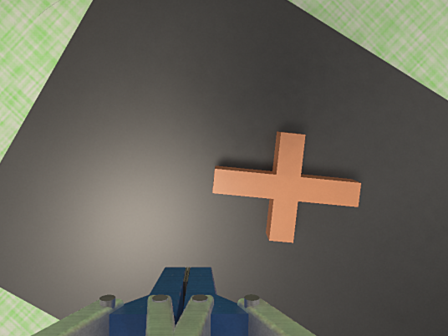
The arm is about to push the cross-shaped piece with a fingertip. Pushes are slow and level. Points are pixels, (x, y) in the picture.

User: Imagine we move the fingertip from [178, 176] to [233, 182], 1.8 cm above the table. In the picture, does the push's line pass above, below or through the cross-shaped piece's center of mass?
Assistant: Through it

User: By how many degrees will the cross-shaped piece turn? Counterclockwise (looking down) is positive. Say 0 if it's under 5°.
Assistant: 0
